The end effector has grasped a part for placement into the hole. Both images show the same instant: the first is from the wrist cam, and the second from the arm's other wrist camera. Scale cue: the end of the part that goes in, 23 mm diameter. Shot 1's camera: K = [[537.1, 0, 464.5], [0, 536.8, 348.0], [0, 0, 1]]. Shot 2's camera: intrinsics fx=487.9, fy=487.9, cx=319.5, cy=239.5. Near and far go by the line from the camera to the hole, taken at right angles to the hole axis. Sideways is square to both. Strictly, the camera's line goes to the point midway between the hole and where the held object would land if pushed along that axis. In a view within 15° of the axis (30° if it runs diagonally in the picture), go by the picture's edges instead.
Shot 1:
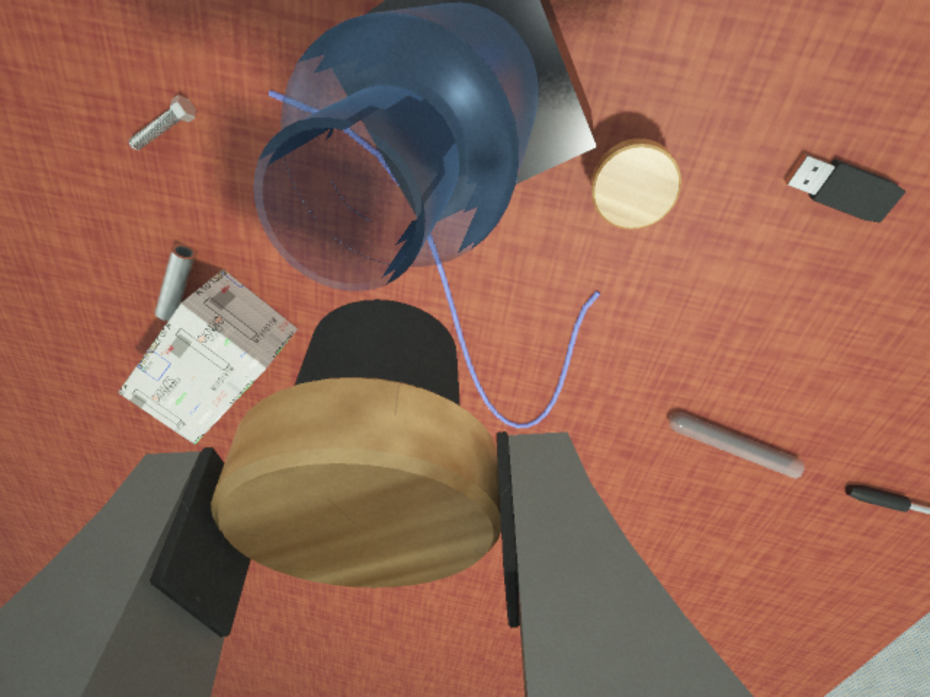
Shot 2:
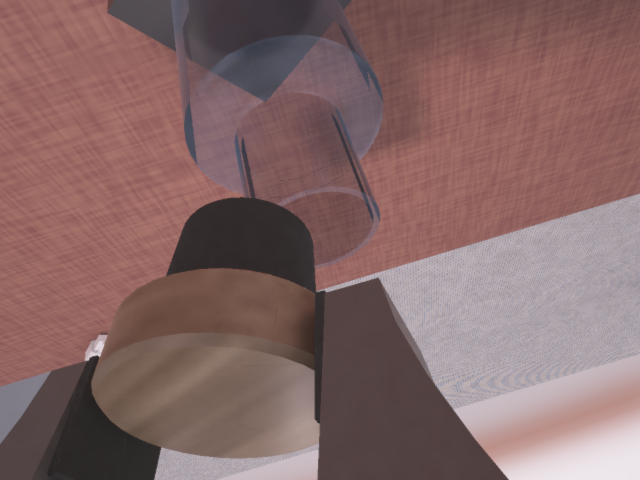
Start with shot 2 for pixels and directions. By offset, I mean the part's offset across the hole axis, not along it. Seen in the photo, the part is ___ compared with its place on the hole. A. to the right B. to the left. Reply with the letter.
B
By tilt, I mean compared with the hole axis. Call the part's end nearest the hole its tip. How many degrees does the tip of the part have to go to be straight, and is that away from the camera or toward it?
9°, toward the camera
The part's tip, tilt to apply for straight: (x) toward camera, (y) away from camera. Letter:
x
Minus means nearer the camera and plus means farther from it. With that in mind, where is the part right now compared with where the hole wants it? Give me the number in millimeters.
-15 mm
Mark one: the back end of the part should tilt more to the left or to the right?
right
